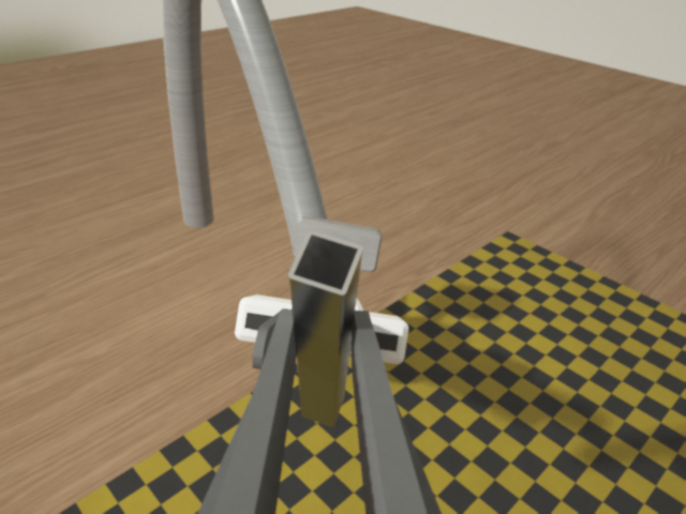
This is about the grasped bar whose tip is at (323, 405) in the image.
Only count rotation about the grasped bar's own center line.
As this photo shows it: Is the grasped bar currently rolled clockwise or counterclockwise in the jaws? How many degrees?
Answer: Clockwise, 19°
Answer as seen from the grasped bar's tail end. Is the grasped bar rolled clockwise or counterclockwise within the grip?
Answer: Clockwise
